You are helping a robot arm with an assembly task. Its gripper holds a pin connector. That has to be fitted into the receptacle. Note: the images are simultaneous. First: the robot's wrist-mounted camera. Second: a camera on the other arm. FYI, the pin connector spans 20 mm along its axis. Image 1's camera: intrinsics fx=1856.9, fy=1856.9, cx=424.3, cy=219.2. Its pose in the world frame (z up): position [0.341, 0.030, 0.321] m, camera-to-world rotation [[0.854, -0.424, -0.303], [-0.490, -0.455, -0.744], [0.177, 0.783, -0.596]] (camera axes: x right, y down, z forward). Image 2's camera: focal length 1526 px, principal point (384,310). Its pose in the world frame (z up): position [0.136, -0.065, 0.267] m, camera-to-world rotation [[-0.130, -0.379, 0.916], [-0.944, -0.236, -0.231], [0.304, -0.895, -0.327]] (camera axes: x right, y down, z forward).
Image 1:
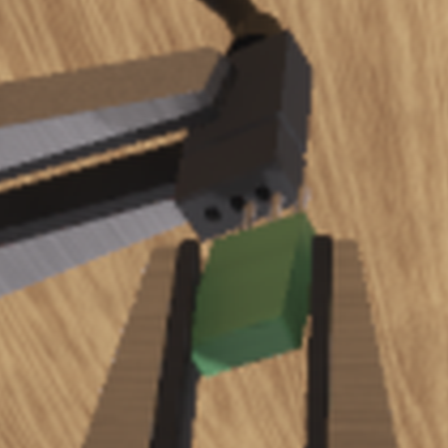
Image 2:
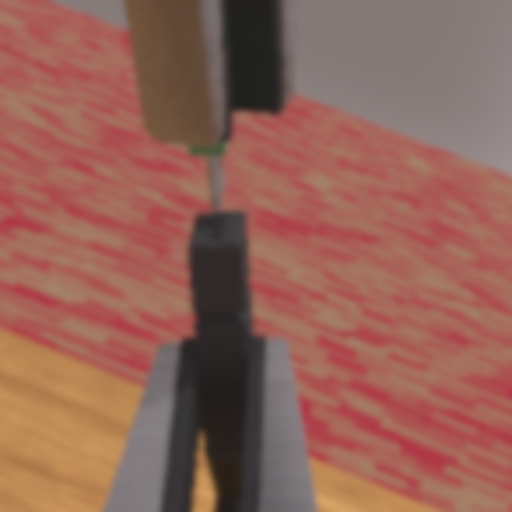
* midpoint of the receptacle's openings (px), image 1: (237,204)
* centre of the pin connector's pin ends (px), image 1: (277,198)
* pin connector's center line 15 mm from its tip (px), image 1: (251,307)
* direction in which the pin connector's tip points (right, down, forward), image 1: [0.07, -0.59, 0.81]
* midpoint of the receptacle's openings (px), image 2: (217,226)
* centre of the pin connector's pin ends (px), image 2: (218,197)
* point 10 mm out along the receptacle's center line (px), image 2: (210,127)
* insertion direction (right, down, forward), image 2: [0.03, 0.92, 0.39]
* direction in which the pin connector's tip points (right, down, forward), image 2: [0.06, 0.89, 0.45]
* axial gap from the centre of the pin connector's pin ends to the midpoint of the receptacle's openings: 1.6 mm
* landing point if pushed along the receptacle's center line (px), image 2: (219,212)
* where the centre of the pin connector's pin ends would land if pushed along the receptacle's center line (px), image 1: (278,187)

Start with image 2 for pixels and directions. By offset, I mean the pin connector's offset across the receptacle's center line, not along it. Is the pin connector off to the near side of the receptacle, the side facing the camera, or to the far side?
far

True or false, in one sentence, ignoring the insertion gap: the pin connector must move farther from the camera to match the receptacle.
False, it must not move farther from the camera.

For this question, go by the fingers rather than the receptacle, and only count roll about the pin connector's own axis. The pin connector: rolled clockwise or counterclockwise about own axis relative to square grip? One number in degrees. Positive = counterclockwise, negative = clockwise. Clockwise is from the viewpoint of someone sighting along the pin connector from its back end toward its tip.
23
